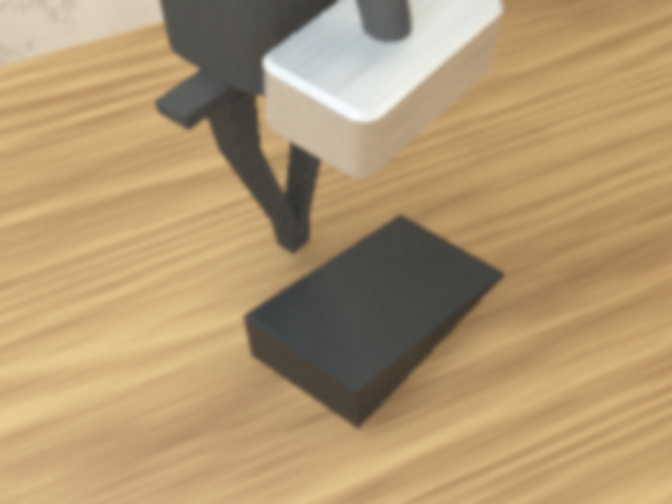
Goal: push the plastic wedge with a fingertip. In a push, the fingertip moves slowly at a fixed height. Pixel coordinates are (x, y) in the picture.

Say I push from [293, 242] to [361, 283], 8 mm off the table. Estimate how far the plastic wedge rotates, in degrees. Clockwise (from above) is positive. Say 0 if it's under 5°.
10

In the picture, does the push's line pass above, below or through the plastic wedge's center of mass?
Above it
